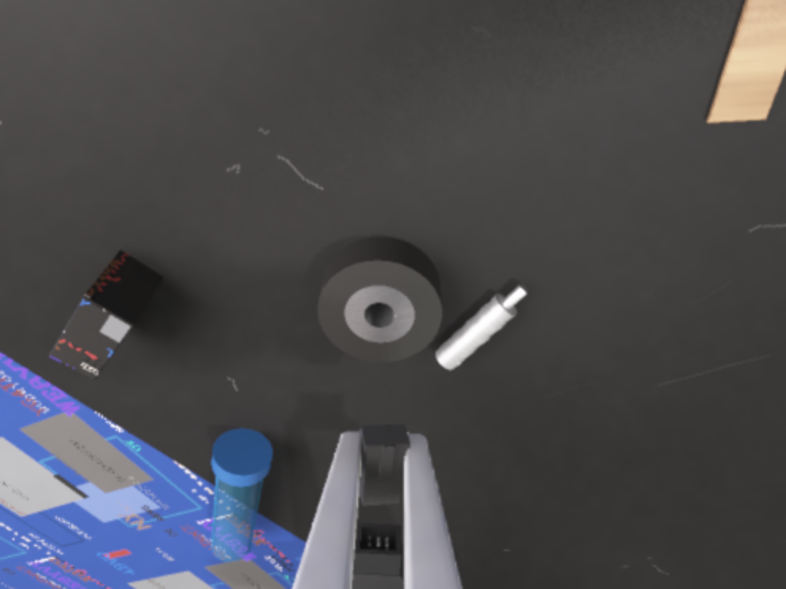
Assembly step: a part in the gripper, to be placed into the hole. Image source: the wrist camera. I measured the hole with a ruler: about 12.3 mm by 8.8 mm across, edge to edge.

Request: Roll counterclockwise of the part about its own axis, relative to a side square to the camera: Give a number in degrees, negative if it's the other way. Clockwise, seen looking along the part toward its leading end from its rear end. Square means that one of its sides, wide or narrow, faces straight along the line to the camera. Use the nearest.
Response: +14
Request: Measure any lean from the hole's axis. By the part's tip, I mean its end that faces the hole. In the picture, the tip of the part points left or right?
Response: left
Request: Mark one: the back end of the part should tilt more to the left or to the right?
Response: left
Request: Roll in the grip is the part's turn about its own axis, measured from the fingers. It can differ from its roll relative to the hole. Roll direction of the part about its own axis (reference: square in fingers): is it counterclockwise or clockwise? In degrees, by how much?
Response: 11 deg counterclockwise
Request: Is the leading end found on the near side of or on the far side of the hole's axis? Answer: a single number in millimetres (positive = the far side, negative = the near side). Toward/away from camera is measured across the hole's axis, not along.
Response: +5
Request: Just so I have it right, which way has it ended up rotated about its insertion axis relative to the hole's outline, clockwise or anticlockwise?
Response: Anticlockwise
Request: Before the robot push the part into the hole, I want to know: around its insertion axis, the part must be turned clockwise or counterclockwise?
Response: Clockwise
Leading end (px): (378, 495)
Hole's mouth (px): (378, 538)
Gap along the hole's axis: 17 mm
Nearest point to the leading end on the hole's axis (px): (380, 506)
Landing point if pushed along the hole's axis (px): (376, 527)
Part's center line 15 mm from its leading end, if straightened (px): (379, 463)
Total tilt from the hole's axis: 3 deg
